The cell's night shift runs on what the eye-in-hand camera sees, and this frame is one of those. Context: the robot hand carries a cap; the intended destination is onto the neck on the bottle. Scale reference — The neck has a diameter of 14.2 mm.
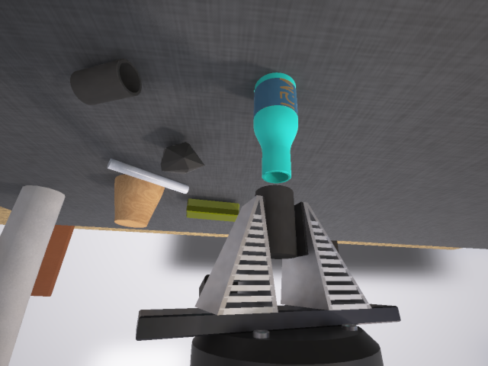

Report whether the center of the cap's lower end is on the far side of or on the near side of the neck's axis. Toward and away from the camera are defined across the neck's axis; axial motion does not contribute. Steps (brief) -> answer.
Leading end at (274, 192), neck at (276, 177)
Gap along the axis ≈ 7.2 mm
Pushed straight on, it lands at (273, 179)
Its miss has a component of 1.5 px to the far side
Scale that way ≈ 0.89 px/mm
Offset = 1.5 / 0.89 = 1.7 mm
Answer: far side
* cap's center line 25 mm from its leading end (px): (275, 245)
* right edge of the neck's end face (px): (291, 177)
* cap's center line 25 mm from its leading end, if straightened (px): (274, 245)
